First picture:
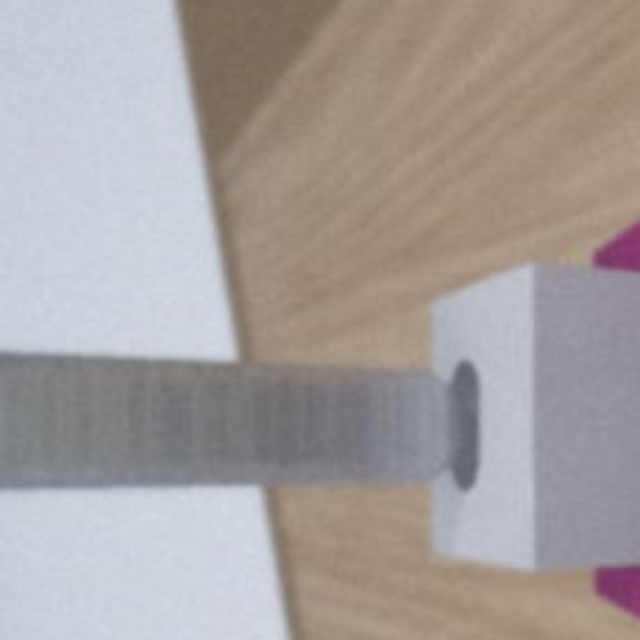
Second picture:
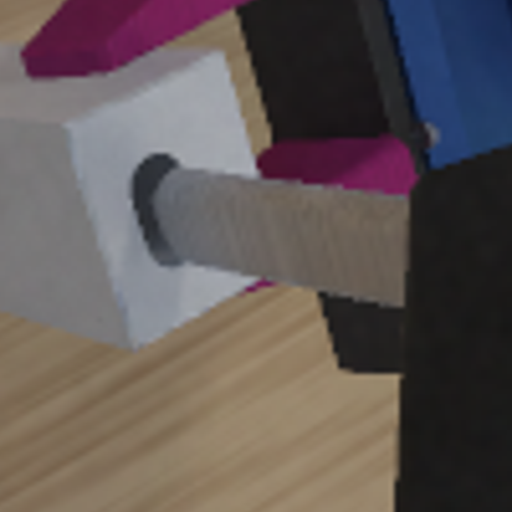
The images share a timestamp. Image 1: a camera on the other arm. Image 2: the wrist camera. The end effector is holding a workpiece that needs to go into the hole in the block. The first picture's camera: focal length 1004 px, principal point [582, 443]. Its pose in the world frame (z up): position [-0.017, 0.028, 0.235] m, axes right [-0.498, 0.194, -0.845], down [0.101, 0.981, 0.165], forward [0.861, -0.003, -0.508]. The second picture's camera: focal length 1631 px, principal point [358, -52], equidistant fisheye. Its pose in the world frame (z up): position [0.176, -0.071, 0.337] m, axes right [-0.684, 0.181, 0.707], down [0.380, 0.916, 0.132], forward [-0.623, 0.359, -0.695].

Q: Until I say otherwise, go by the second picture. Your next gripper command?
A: It's lined up and straight, so slide it straight in.
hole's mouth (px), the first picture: [464, 425]
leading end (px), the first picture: [459, 426]
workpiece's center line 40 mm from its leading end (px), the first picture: [40, 421]
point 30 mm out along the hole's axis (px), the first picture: [167, 419]
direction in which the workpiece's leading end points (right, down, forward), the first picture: [0.86, 0.00, 0.50]
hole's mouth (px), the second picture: [165, 211]
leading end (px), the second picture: [167, 212]
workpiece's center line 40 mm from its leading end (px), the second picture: [396, 251]
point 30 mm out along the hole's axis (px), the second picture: [327, 237]
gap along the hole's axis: 0.1 cm
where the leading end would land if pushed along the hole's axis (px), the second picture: [165, 212]
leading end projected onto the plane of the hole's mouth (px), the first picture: [464, 426]
